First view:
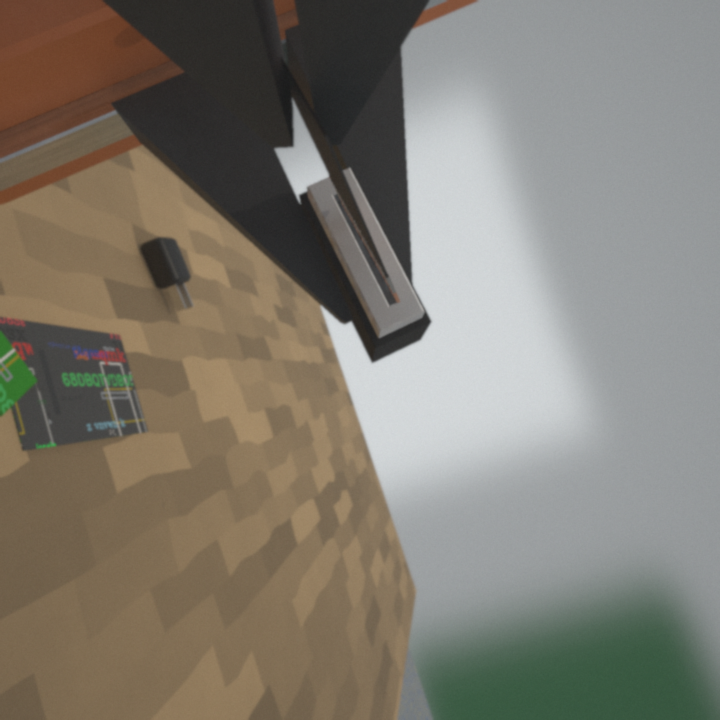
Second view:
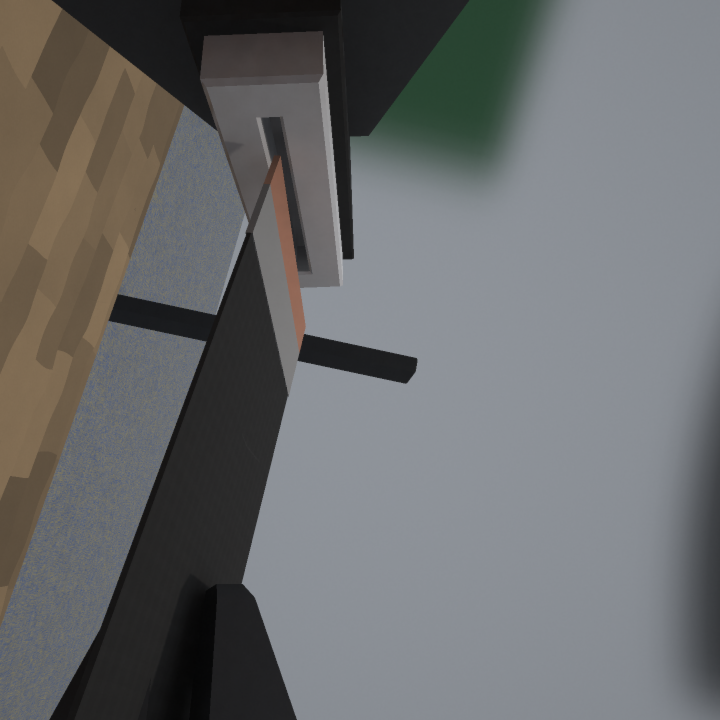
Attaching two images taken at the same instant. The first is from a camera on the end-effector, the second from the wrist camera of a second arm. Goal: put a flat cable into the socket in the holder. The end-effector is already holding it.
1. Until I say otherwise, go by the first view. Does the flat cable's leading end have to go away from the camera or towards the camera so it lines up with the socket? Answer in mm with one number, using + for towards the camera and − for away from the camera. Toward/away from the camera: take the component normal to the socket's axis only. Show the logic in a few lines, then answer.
The first view: tip at [370, 251], socket at [364, 247]
The second view: tip at [292, 254], socket at [290, 211]
Let g be the gap along the axis, d the offset away from the first view's camera, and s the offset to the right in the first view
s ≈ 1.2 mm
In the first view it looks -0.7 mm out along the axis: 0.35 g + 0.94 d - 0.01 s = -0.7
In the second view it looks 4.3 mm out along the axis: 0.8 g - 0.56 d + 0.22 s = 4.3
Solving: g = 3.6 mm, d = -2.1 mm
Answer: -2.1

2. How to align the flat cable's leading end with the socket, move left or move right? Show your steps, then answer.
Tip at [370, 251], socket at [364, 247]
Gap along the axis ≈ 3.6 mm
Pushed straight in, it lands at [370, 258]
Its miss has a component of 6.3 px right
Scale that way ≈ 5.26 px/mm
Offset = 6.3 / 5.26 = 1.2 mm
Answer: Left

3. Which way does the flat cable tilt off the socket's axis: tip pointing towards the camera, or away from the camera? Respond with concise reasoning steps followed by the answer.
Tip at [370, 251]
30 mm back along its center line: [321, 144]
If it were straight, that would be at [377, 171]
The difference has a component of 27.3 px away from the camera
At about 7.01 px/mm, that's 27.3 / 7.01 = 3.9 mm
Its rear end leans asin(3.9 / 30) = 7° that way, so its tip points towards the camera
Answer: Towards

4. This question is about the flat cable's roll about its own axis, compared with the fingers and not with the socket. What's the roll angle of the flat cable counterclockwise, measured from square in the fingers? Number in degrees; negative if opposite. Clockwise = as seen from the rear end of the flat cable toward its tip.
23

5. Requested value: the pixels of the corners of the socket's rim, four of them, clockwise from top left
[333, 194], [340, 191], [396, 301], [389, 305]

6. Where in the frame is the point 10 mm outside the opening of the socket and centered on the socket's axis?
[365, 226]

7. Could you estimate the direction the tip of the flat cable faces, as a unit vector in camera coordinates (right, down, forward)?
[0.24, 0.30, 0.92]

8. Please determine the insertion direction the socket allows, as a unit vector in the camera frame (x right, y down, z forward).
[-0.01, 0.16, 0.99]

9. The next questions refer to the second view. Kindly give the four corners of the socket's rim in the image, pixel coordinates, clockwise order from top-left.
[260, 120], [279, 119], [309, 273], [297, 273]

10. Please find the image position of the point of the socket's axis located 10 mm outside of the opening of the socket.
[288, 298]

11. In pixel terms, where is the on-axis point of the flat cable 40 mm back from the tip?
[163, 698]

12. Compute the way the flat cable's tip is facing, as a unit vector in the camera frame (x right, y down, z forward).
[0.13, -0.80, 0.58]

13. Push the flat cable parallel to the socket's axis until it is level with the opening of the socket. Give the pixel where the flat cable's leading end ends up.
[292, 226]
